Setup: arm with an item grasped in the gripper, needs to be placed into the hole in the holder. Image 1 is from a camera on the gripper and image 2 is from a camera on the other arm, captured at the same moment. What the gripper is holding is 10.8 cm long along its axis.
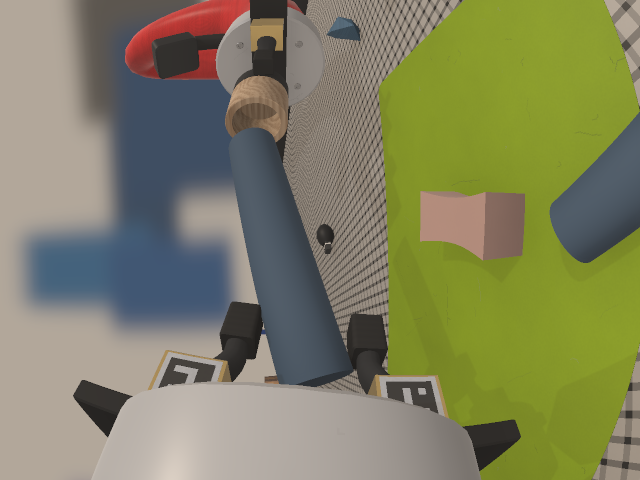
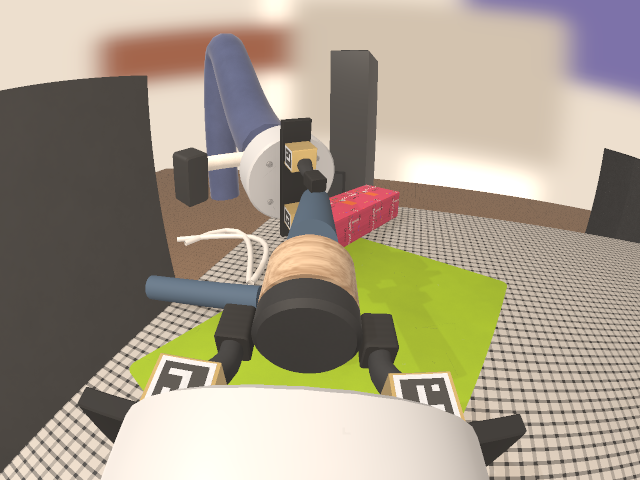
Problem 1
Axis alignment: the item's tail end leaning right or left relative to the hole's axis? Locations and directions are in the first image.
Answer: right

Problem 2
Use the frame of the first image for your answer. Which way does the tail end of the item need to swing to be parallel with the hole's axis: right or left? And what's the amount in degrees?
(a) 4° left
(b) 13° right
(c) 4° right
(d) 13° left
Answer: d

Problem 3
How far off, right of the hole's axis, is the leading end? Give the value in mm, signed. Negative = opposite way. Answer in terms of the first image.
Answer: -0.4
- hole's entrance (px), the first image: (256, 123)
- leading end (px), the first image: (252, 146)
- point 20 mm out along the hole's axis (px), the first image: (252, 147)
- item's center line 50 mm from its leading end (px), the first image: (273, 229)
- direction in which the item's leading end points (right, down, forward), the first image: [-0.29, -0.80, 0.52]
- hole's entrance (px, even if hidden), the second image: (311, 272)
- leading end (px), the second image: (312, 244)
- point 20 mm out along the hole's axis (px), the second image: (312, 245)
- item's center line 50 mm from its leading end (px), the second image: (314, 218)
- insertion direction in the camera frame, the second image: [-0.01, 0.50, -0.86]
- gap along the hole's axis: 19.7 mm
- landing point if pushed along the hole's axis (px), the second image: (310, 271)
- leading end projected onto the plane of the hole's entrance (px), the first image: (255, 123)
